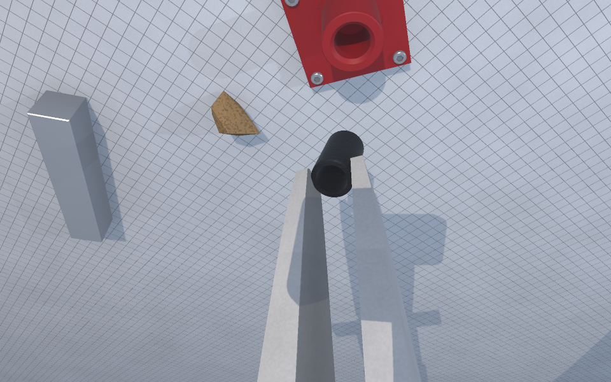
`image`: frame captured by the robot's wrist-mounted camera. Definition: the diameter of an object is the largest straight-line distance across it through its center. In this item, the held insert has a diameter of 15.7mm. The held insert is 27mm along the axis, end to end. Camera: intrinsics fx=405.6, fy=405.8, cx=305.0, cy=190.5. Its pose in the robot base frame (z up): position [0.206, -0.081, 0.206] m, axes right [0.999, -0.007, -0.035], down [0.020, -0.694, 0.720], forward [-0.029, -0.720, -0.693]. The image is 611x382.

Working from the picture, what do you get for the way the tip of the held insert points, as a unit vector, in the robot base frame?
[0.22, -0.25, -0.94]
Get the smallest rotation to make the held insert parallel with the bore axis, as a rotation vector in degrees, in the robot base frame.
[14, 13, 0]
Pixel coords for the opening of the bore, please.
(352, 43)
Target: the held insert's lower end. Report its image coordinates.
(345, 148)
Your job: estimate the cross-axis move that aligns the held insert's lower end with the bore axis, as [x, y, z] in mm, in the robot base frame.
[2.8, 26.4, 0.0]
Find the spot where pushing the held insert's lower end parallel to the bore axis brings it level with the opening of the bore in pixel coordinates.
(342, 96)
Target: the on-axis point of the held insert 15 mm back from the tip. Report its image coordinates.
(338, 164)
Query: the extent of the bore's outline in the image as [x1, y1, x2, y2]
[334, 25, 371, 60]
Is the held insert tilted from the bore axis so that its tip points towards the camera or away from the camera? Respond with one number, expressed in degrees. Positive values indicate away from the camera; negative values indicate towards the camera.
16
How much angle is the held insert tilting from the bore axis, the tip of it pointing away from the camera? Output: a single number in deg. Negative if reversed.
16
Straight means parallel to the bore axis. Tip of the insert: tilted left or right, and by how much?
Right by 11°
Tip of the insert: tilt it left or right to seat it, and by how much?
Left by 11°
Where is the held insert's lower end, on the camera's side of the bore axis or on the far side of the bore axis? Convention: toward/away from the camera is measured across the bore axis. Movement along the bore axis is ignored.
far side
